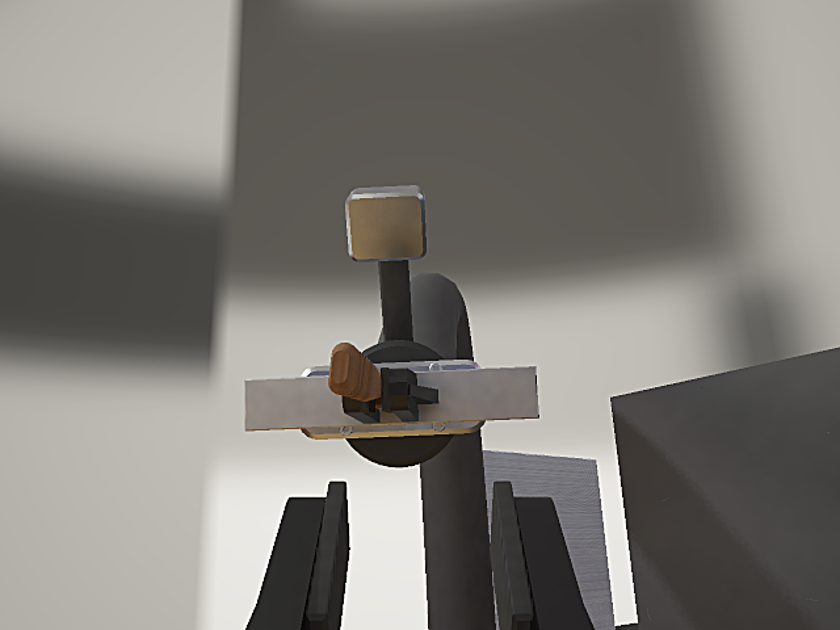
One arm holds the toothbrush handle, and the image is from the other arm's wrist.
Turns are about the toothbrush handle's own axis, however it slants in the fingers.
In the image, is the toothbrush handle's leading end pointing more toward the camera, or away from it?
toward

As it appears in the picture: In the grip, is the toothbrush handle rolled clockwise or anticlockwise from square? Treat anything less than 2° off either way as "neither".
clockwise

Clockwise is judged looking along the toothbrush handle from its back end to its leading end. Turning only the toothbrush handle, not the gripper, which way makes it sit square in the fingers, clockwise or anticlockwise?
clockwise
